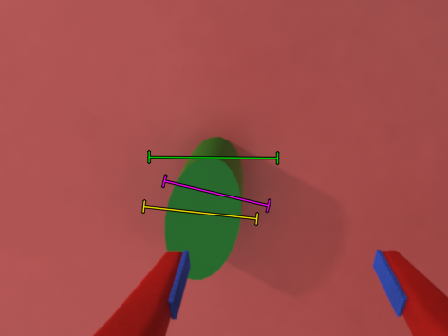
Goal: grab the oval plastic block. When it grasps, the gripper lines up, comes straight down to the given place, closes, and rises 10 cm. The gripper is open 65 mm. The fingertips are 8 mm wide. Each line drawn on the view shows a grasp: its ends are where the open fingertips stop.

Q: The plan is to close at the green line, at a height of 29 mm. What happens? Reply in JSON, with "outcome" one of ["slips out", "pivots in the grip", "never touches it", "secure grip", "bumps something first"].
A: {"outcome": "slips out"}
